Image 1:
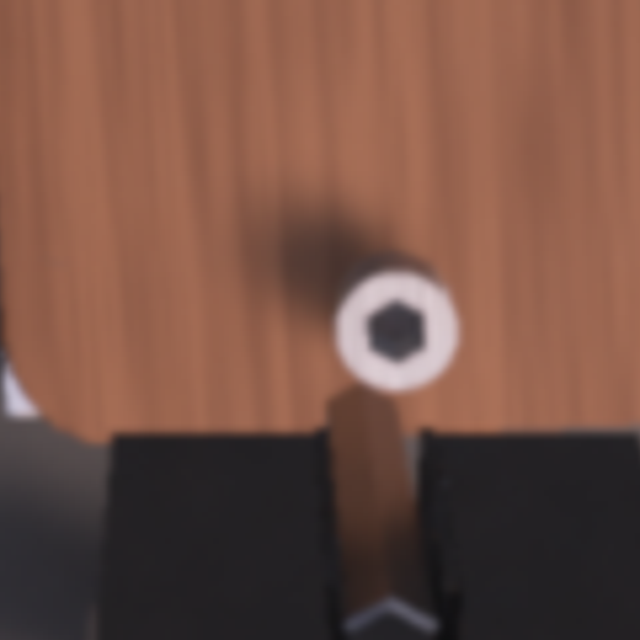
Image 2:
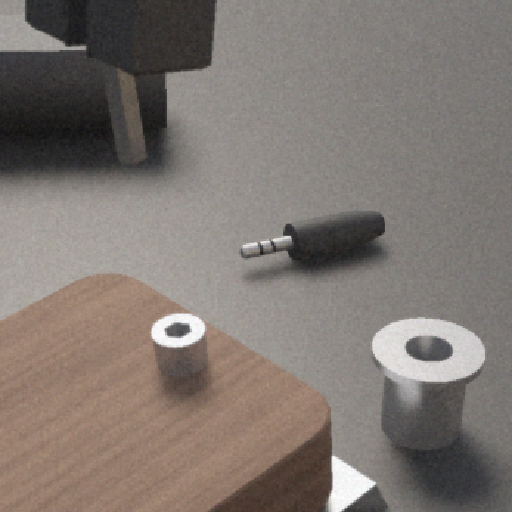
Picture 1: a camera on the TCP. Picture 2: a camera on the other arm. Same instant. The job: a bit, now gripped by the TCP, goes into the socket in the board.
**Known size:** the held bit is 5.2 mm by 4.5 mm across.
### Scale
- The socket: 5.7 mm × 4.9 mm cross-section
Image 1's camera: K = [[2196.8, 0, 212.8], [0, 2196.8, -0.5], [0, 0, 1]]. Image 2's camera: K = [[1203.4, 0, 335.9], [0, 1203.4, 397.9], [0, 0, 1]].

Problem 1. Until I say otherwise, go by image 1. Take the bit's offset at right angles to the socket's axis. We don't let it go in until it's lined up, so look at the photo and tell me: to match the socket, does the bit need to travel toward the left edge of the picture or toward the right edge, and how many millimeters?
Toward the right edge, 3.3 mm
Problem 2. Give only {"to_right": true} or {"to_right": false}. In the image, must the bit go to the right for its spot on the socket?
{"to_right": true}
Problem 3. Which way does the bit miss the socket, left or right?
left
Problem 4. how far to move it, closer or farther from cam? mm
farther, 6.8 mm
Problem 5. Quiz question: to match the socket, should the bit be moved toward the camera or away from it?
Away from it
